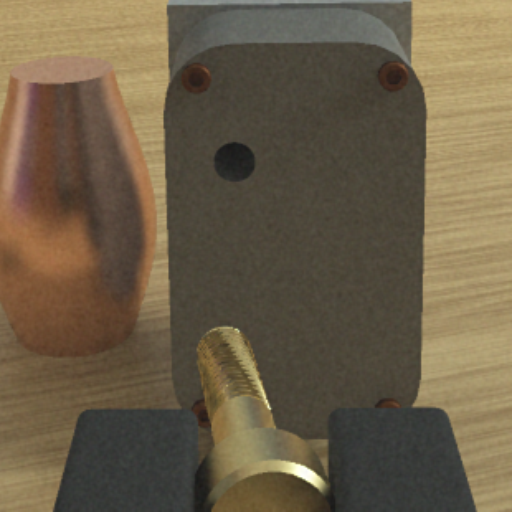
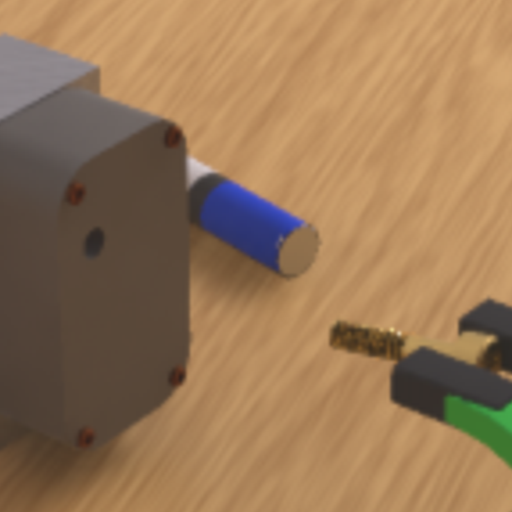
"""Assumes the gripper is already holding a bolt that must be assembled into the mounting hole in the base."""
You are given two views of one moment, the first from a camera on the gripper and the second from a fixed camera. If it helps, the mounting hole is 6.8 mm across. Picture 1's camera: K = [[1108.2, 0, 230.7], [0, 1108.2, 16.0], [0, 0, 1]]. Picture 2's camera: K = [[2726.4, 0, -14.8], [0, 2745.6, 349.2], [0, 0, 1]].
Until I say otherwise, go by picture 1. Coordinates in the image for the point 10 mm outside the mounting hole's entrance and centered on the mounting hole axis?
(233, 184)
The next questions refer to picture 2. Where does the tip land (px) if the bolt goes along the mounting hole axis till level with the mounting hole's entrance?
(93, 238)
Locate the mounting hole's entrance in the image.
(94, 243)
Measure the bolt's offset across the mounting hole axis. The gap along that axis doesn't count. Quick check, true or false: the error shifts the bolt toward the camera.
True
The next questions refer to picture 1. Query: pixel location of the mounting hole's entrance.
(234, 162)
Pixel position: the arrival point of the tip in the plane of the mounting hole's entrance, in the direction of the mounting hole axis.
(233, 154)
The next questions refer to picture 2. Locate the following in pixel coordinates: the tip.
(335, 333)
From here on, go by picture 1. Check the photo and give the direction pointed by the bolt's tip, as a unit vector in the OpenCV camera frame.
[-0.12, -0.13, 0.98]
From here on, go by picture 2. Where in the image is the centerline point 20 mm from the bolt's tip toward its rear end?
(428, 353)
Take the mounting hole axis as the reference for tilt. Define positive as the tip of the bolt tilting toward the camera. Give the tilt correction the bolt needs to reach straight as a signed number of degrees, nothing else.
-4
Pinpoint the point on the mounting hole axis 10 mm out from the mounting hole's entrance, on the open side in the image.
(130, 258)
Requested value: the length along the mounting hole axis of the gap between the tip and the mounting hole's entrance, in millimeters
62.1 mm
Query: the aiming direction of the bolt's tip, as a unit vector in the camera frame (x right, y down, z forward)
[-0.81, -0.19, 0.55]
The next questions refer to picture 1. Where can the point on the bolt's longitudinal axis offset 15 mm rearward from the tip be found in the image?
(241, 419)
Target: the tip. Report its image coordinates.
(223, 351)
